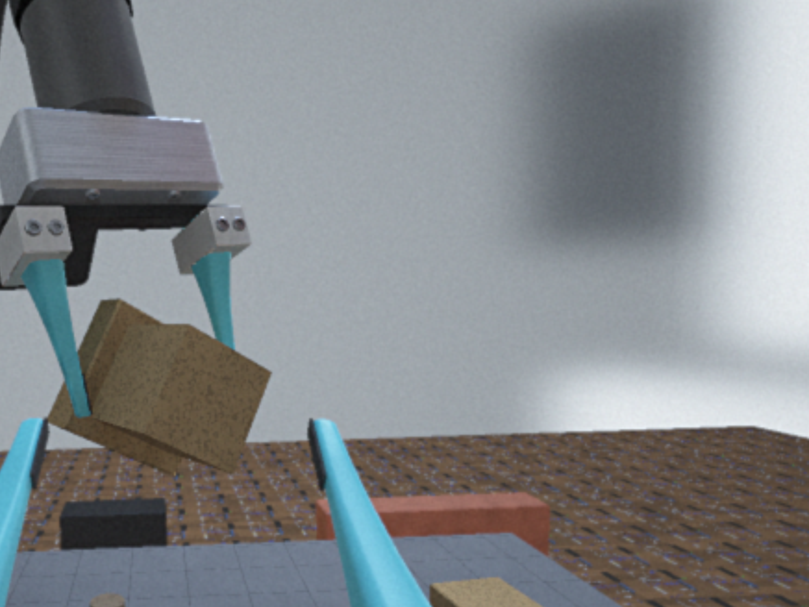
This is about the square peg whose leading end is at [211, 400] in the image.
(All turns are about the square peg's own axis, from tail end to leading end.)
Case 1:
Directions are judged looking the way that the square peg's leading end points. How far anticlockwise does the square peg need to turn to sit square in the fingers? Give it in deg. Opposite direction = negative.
-32
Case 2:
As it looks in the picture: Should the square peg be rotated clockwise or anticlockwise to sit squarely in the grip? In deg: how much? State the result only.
Anticlockwise, 32°
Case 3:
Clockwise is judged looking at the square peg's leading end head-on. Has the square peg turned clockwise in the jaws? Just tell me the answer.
Yes
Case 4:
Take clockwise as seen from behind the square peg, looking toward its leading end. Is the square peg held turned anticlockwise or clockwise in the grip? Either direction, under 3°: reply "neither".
Anticlockwise
